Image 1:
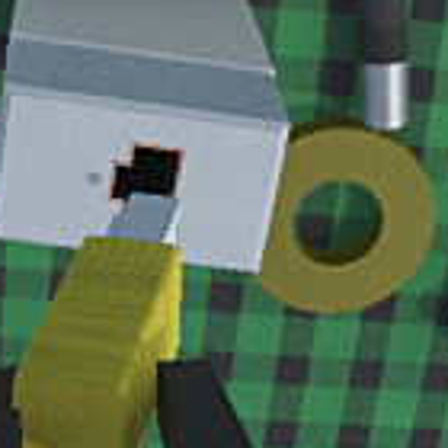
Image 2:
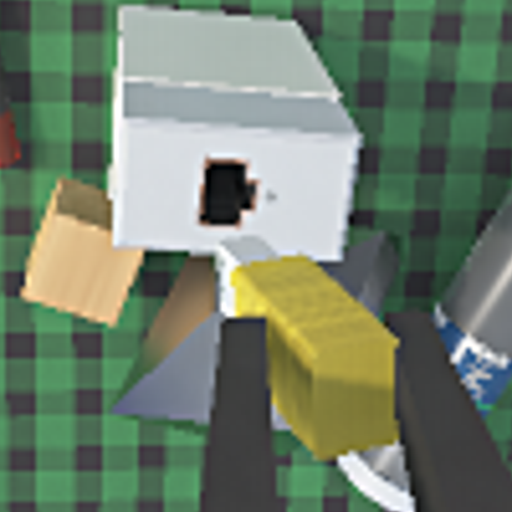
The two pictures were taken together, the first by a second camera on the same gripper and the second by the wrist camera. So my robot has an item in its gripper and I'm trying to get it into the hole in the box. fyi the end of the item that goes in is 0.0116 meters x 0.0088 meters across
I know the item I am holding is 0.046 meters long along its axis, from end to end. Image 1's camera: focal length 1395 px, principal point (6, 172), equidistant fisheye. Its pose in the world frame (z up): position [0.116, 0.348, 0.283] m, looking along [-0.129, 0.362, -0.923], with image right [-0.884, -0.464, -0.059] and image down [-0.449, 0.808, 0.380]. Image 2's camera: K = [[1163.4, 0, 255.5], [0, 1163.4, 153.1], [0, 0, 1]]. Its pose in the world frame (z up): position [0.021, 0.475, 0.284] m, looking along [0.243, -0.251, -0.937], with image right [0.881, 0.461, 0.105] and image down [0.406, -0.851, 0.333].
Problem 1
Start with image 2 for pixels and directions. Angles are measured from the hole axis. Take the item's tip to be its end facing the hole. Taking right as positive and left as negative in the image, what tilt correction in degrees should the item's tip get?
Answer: 14°
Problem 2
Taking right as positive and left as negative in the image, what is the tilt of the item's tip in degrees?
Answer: -14°
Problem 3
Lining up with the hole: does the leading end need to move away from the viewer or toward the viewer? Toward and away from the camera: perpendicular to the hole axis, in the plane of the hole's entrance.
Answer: Toward
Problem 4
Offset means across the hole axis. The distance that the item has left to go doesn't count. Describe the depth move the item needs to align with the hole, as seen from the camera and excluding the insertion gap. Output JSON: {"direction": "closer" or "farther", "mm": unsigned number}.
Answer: {"direction": "closer", "mm": 3.6}
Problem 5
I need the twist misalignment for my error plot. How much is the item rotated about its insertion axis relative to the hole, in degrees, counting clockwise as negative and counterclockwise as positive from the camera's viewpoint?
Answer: 8°
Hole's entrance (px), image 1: (151, 186)
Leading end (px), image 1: (156, 234)
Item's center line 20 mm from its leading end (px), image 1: (123, 312)
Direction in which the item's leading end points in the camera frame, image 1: [0.29, -0.43, 0.86]
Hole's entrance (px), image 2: (223, 193)
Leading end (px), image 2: (238, 271)
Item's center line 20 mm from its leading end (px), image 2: (282, 318)
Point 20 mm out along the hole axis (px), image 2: (232, 238)
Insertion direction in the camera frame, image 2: [-0.11, -0.33, 0.94]
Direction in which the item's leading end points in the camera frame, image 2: [-0.33, -0.25, 0.91]
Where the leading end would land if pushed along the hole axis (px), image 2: (225, 212)
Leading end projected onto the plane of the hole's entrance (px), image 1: (149, 163)
